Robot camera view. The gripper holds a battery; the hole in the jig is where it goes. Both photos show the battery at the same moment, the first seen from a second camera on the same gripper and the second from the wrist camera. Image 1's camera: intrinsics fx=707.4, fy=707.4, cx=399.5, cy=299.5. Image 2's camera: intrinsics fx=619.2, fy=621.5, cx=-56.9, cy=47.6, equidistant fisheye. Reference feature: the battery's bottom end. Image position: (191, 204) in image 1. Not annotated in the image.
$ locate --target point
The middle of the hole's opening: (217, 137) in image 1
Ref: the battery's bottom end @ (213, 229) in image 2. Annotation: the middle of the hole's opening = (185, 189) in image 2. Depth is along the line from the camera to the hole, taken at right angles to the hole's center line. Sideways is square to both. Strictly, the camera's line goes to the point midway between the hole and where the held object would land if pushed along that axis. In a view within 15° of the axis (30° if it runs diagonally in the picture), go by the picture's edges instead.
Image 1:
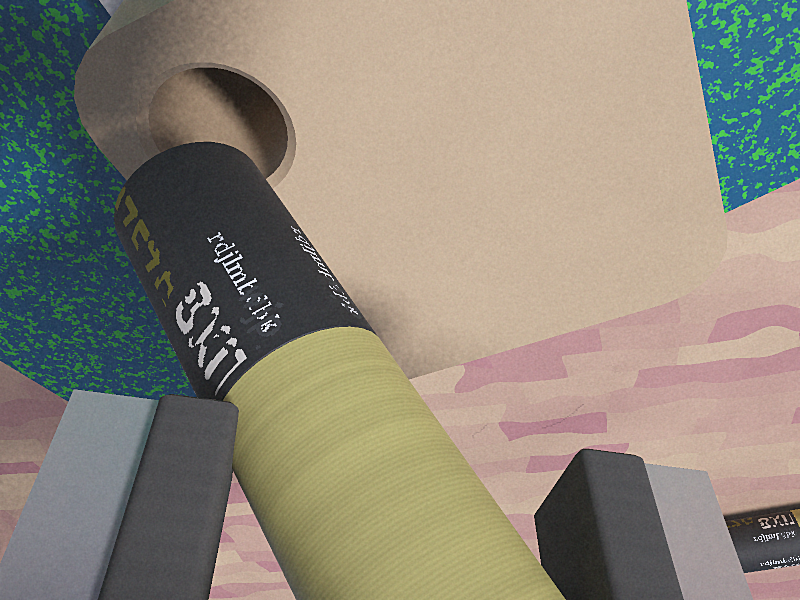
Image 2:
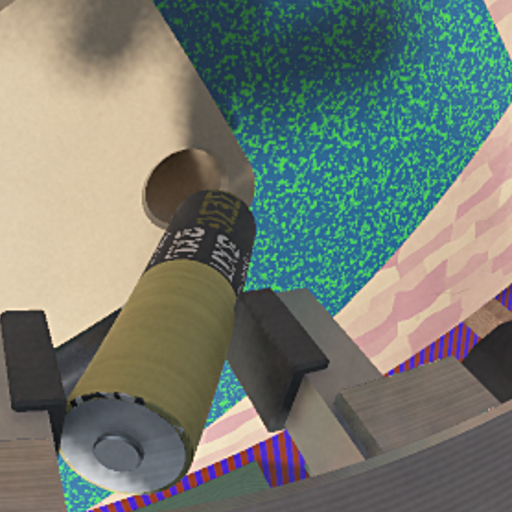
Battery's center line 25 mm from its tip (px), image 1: (279, 352)
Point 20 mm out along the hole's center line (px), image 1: (186, 225)
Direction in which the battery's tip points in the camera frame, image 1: [-0.52, -0.67, 0.53]
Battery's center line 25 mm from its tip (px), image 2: (190, 290)
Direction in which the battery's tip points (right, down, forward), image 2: [0.53, -0.17, 0.83]
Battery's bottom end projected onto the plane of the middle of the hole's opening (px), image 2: (185, 194)
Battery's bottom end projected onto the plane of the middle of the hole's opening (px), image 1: (217, 129)
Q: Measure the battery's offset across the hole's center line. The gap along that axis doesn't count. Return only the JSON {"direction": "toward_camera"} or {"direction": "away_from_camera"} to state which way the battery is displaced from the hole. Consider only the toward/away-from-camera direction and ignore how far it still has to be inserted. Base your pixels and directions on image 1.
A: {"direction": "toward_camera"}
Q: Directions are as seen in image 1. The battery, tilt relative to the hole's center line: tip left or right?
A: Left
